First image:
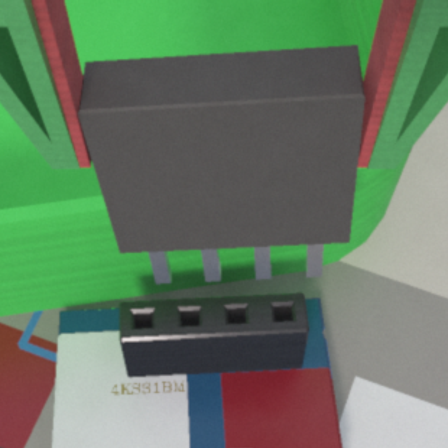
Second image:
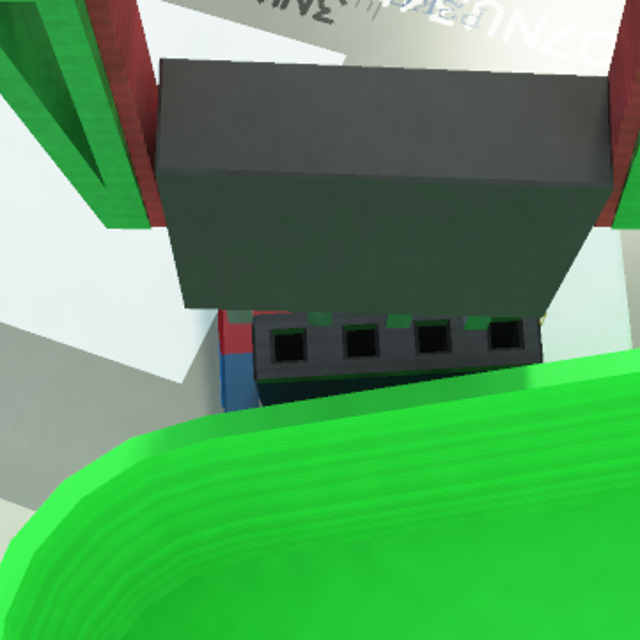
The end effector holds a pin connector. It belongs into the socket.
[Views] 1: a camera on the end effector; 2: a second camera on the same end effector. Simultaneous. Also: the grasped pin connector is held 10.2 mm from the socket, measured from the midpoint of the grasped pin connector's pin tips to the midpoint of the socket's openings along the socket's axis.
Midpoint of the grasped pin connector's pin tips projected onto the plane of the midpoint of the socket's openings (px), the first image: (237, 309)

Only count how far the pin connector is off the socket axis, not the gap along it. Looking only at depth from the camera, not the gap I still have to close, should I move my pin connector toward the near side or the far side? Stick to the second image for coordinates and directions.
Toward the far side.
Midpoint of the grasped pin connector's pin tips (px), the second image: (358, 315)
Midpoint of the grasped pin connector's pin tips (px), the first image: (238, 274)
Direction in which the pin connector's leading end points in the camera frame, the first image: [0.07, 0.51, 0.86]
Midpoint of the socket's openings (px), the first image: (213, 315)
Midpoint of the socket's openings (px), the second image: (397, 339)

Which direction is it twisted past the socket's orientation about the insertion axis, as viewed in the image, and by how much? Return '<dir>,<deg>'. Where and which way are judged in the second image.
clockwise,3
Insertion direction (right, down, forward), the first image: [0.00, 0.51, 0.86]

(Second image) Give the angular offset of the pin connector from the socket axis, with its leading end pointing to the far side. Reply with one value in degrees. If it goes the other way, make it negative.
0

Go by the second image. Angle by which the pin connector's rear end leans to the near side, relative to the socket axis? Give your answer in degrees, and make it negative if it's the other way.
0

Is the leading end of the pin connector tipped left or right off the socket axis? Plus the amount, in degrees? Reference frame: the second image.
4 degrees left

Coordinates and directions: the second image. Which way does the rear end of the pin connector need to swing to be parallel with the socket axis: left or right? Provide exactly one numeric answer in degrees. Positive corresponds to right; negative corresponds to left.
-4
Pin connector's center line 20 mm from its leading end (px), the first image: (230, 186)
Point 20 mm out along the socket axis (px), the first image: (211, 240)
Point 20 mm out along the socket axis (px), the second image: (399, 265)
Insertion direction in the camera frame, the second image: [0.00, 0.20, 0.98]
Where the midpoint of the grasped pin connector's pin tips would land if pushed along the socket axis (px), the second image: (360, 349)

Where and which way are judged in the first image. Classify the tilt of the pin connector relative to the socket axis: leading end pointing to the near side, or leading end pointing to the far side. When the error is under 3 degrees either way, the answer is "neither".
neither
